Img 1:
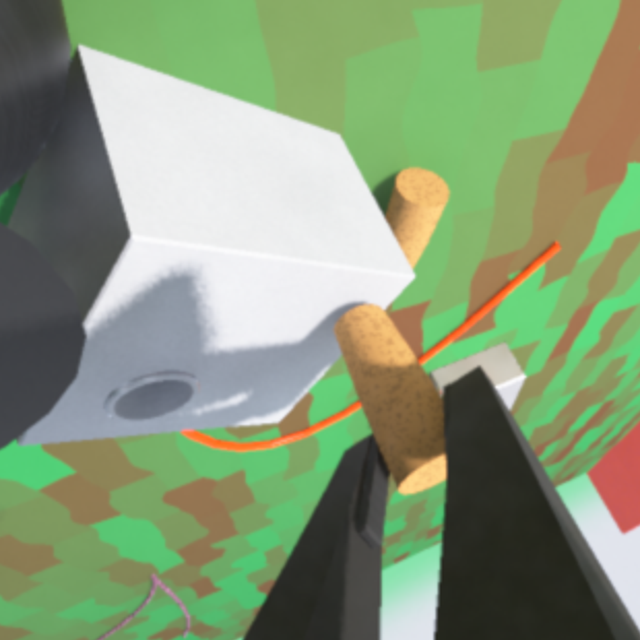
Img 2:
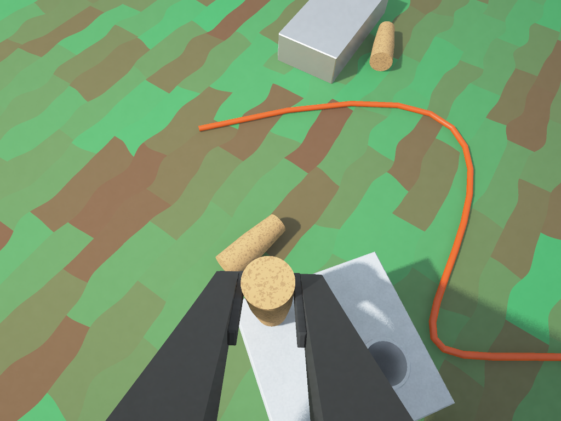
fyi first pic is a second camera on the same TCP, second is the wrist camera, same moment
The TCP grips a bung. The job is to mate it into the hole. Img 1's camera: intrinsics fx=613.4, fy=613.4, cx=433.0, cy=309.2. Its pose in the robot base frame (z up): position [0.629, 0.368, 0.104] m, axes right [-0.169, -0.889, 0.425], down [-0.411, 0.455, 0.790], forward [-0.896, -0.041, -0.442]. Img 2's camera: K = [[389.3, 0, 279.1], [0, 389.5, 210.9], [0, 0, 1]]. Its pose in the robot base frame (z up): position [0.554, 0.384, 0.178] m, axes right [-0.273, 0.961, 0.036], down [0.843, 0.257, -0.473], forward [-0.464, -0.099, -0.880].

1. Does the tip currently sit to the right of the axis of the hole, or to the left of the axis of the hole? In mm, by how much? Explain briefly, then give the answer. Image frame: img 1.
Tip at (359, 321), hole at (154, 400)
Gap along the axis ≈ 1.8 mm
Pushed straight in, it lands at (355, 314)
Its miss has a component of 218.0 px right
Scale that way ≈ 5.41 px/mm
Offset = 218.0 / 5.41 = 40.3 mm
Answer: right, 40.3 mm
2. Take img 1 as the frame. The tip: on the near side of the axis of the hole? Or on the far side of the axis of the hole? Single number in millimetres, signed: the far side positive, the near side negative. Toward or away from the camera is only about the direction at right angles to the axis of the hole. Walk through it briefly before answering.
Img 1: tip at (359, 321), hole at (154, 400)
Img 2: tip at (271, 310), hole at (385, 363)
Let g be the gap along the axis, d the offset away from img 1's camera, and s the offset to the right in img 1
s ≈ 40.3 mm
In img 1 it looks -4.4 mm out along the axis: 0.88 g + 0.46 d - 0.08 s = -4.4
In img 2 it looks -26.2 mm out along the axis: 0.3 g + 0.77 d - 0.56 s = -26.2
Solving: g = 1.4 mm, d = -5.3 mm
Answer: -5.3
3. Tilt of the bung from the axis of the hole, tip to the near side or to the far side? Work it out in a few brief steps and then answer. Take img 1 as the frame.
Tip at (359, 321)
30 mm back along its center line: (427, 453)
If it were straight, that would be at (422, 458)
The difference has a component of 2.6 px to the near side
At about 1.85 px/mm, that's 2.6 / 1.85 = 1.4 mm
Its rear end leans asin(1.4 / 30) = 3° that way, so its tip points to the far side
Answer: far side
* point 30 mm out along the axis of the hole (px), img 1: (195, 555)
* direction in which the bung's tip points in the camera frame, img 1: [-0.45, -0.76, 0.47]
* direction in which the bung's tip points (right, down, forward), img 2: [0.01, 0.45, 0.89]
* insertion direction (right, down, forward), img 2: [-0.04, 0.47, 0.88]
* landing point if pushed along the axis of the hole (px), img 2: (271, 311)
